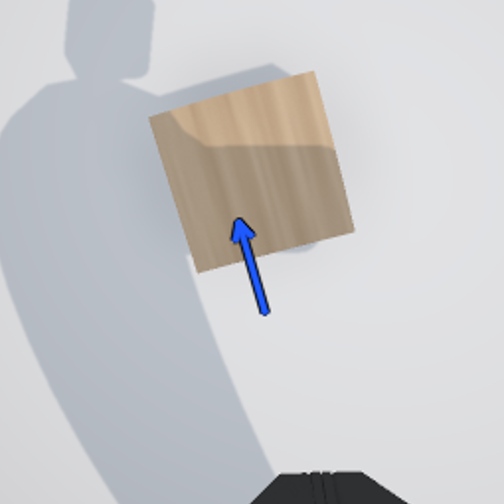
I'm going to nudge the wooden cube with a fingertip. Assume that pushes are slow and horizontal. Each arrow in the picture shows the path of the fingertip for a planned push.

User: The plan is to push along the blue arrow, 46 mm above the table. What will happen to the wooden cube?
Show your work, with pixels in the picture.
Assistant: The push goes from (264, 311) to (238, 222).
In the picture, it goes mostly up.
The center of mass is at (254, 165). Projected to the push's height, it's at (253, 170).
The push's line passes left of the center of mass.
Pushing up, left of the center of mass, turns it clockwise.
Answer: It slides, and turns clockwise by about 15° (seen from above).
